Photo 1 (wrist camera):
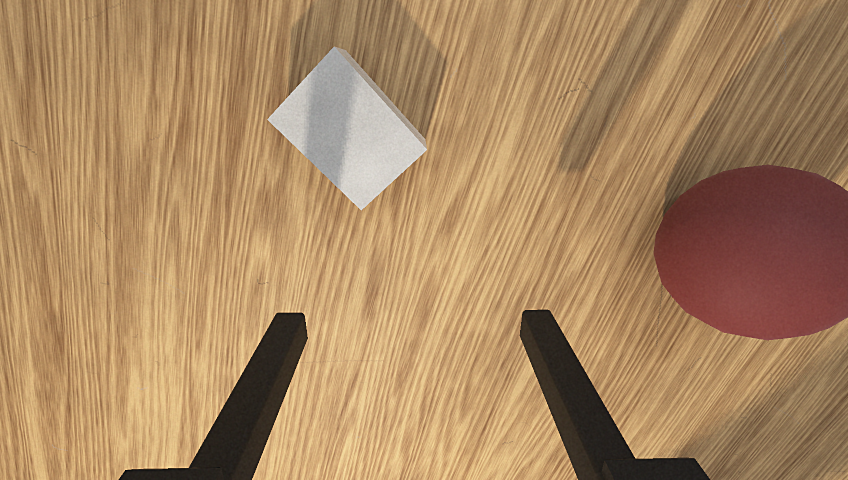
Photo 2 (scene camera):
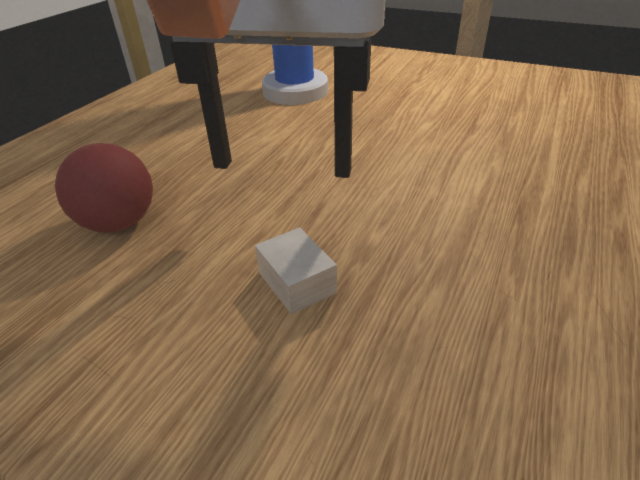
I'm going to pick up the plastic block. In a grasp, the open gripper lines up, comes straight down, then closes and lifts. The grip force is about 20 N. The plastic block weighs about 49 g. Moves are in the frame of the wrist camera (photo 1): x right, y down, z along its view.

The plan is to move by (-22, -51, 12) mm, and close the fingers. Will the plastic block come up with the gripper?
No.
